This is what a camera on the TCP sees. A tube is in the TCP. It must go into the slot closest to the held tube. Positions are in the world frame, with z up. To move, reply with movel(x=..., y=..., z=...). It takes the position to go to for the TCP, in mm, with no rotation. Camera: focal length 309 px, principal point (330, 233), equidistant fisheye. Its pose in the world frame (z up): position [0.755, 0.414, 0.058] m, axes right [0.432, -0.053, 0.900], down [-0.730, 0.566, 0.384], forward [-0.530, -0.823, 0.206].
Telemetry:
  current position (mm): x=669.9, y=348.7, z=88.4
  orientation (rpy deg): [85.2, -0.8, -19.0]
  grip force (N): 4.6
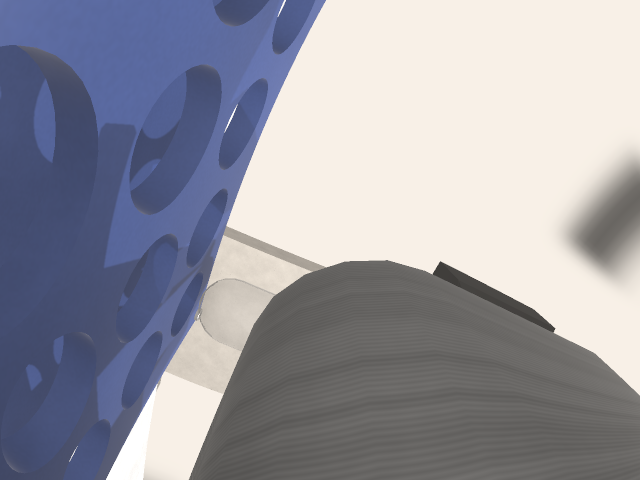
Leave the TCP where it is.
movel(x=669.9, y=348.7, z=88.4)
